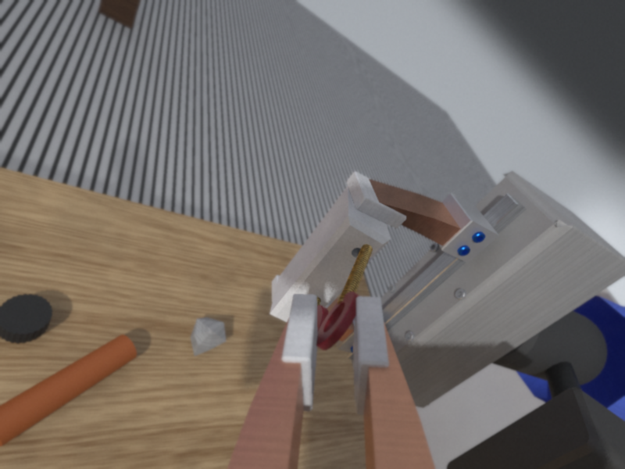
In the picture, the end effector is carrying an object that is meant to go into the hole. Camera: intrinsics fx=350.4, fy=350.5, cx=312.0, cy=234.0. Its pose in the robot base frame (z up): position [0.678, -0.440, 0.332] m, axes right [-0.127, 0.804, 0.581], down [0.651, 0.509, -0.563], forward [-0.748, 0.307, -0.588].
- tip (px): (367, 248)
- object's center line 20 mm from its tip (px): (352, 285)
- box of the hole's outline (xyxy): [351, 247, 363, 257]
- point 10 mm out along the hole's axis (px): (358, 270)
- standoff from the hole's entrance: 2.6 mm
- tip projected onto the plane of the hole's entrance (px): (366, 244)

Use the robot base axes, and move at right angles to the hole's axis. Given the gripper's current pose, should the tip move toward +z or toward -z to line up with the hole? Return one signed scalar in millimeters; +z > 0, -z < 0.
-4.9

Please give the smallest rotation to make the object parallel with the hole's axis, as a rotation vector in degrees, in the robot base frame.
[-2, -10, 12]

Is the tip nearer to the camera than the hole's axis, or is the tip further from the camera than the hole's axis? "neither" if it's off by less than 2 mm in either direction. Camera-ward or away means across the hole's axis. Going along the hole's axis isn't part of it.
nearer

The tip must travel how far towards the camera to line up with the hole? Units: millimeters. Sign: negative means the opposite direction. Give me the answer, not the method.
-3.5

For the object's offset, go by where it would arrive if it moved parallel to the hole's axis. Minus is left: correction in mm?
-3.5 mm

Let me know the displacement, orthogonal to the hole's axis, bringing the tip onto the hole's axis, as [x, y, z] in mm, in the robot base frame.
[0.7, -0.1, -4.9]
